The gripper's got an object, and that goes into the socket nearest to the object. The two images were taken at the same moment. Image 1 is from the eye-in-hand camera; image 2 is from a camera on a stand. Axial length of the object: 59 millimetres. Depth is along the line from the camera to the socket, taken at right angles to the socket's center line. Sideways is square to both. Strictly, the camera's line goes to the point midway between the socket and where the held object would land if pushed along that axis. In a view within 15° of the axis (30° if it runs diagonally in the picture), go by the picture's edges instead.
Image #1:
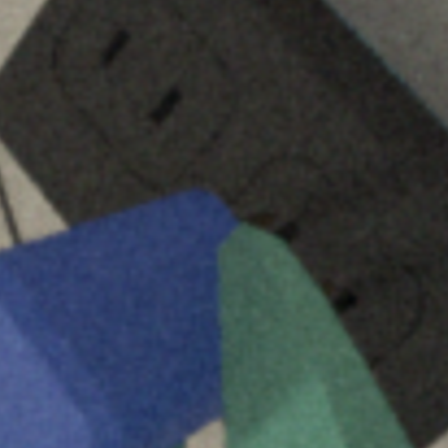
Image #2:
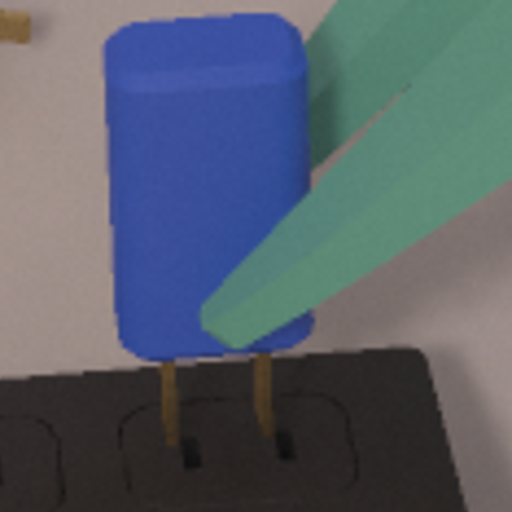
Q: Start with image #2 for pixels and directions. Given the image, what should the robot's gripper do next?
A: Move the object 3 mm right. Then guide it straight in.
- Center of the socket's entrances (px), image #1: [308, 273]
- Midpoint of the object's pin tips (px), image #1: [289, 261]
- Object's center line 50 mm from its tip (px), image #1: [60, 365]
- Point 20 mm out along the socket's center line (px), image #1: [236, 310]
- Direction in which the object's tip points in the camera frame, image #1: [0.59, -0.14, 0.80]
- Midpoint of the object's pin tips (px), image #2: [217, 429]
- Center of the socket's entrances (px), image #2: [238, 449]
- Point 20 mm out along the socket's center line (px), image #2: [235, 321]
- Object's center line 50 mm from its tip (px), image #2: [206, 102]
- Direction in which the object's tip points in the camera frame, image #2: [0.02, 0.91, 0.41]
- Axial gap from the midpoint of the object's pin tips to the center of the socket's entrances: 3 mm
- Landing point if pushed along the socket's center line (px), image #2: [218, 448]
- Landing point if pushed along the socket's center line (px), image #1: [299, 256]
